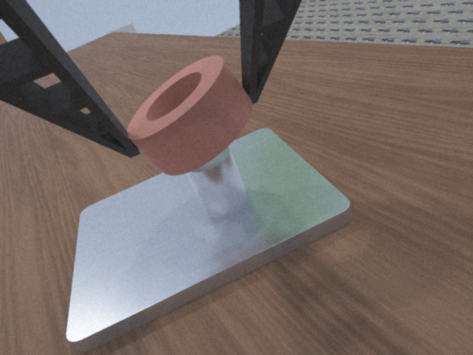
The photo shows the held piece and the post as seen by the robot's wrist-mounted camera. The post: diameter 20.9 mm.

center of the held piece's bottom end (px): (204, 133)
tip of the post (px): (206, 157)
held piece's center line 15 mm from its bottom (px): (180, 104)
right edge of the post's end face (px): (229, 148)
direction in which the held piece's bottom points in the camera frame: [0.55, 0.64, 0.53]
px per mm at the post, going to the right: 2.4
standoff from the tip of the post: 13.1 mm
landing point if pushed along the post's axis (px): (215, 160)
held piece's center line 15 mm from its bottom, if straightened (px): (190, 98)
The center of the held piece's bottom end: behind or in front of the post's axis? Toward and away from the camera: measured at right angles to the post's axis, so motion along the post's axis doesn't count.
in front
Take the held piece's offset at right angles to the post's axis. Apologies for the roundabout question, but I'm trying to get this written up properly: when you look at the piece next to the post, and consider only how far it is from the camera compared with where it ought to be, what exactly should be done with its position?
Move it farther from the camera
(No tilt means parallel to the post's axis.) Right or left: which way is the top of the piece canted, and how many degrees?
Left, 16.4 degrees
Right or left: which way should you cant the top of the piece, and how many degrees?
Right, 16.4 degrees
